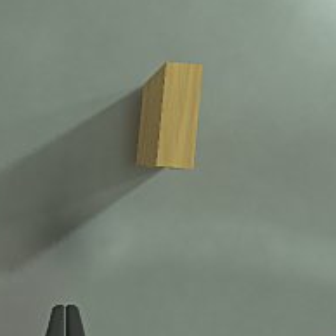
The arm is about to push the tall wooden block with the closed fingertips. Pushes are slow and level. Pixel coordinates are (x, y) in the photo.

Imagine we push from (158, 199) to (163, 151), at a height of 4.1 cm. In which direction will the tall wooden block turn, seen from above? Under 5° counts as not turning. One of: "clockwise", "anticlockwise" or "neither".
neither
